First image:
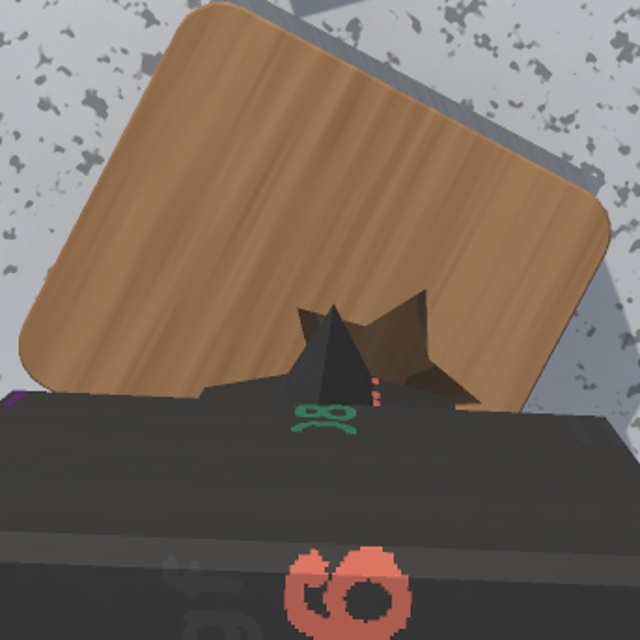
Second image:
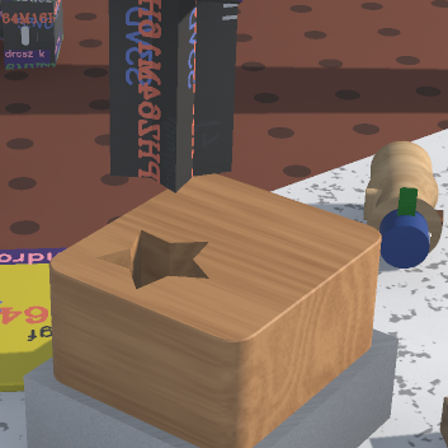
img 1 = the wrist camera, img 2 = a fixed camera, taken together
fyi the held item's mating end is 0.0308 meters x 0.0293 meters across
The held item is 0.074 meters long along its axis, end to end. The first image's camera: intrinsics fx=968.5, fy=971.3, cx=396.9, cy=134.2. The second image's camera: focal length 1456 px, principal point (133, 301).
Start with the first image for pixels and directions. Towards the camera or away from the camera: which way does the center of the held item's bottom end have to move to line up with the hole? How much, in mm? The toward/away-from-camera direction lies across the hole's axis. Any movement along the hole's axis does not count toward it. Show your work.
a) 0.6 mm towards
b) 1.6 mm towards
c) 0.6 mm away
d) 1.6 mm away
The first image: leading end at (327, 433), hole at (374, 385)
The second image: leading end at (169, 164), hole at (158, 258)
Let g be the gap along the axis, d the offset away from the first image's camera, and s the offset to the right in the first image
s ≈ -6.2 mm
In the first image it looks 5.3 mm out along the axis: 0.3 g + 0.95 d + 0.07 s = 5.3
In the second image it looks 23.9 mm out along the axis: 0.87 g + 0.09 d - 0.49 s = 23.9
Solving: g = 24.1 mm, d = -1.6 mm
So: d
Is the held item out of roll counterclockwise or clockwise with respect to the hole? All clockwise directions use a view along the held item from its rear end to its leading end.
counterclockwise
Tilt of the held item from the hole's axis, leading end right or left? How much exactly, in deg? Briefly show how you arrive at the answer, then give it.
Leading end at (327, 433)
30 mm back along its center line: (313, 546)
If it were straight, that would be at (315, 547)
The difference has a component of 2.1 px left
At about 10.77 px/mm, that's 2.1 / 10.77 = 0.2 mm
Its rear end leans asin(0.2 / 30) = 0° that way
So: 0 deg
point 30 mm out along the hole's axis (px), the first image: (377, 463)
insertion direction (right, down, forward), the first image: [-0.04, -0.05, 1.00]
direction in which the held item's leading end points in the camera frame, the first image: [-0.03, -0.04, 1.00]
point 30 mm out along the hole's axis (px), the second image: (158, 154)
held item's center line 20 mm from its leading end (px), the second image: (170, 91)
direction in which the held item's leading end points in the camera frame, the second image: [0.00, 0.86, 0.52]
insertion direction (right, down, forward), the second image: [0.00, 0.85, 0.52]
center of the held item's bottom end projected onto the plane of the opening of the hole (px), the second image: (168, 247)
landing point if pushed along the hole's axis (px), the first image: (332, 375)
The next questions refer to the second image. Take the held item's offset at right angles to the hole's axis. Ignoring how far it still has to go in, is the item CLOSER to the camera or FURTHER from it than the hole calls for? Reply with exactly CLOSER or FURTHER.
FURTHER
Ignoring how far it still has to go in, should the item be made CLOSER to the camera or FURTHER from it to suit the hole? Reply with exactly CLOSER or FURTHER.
CLOSER
